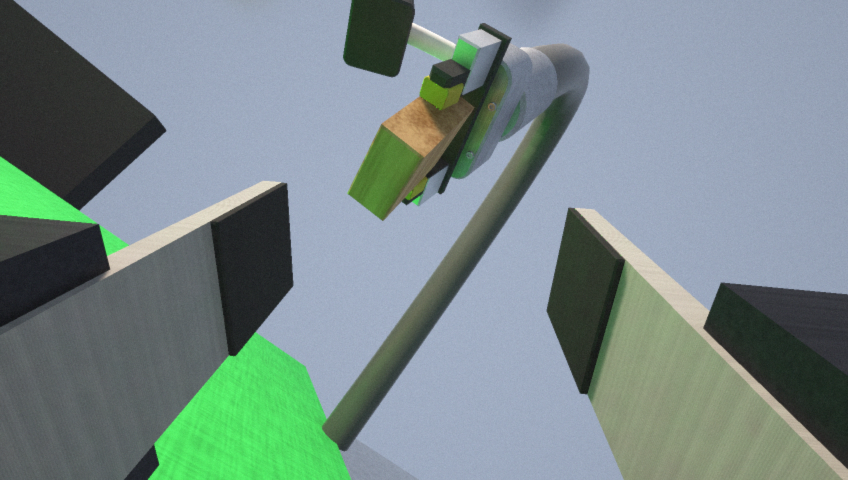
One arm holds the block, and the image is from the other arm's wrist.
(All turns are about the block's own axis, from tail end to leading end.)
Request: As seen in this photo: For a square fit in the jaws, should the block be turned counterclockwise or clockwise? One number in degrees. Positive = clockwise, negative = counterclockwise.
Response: -11
